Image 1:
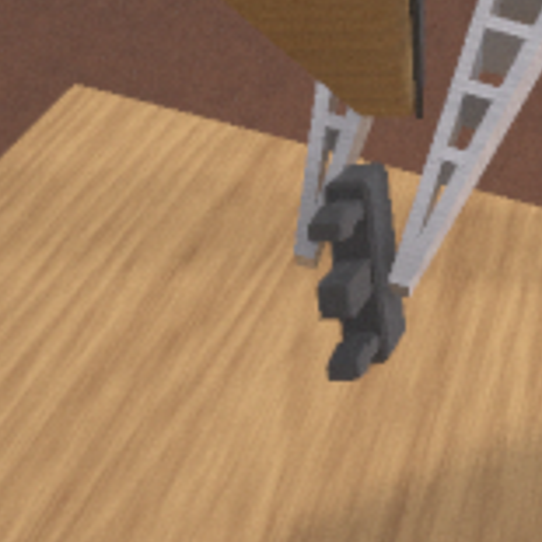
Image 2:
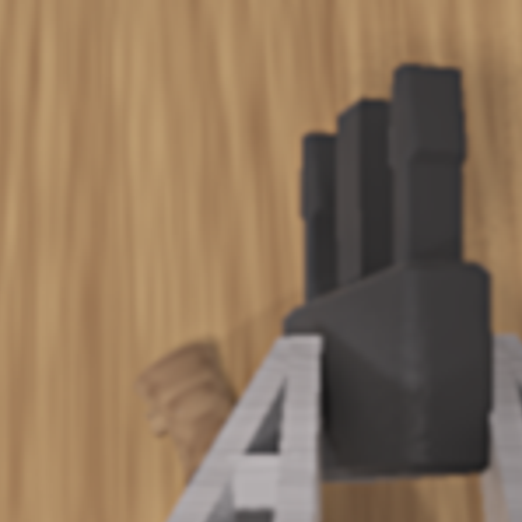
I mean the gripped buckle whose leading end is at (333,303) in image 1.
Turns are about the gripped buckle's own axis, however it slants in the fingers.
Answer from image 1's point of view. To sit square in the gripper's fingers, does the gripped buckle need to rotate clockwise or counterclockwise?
Clockwise
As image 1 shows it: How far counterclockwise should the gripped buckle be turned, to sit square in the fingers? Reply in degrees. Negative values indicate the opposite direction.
-21
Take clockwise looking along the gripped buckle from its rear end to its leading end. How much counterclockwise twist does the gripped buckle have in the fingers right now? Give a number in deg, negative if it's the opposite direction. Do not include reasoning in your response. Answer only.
-21
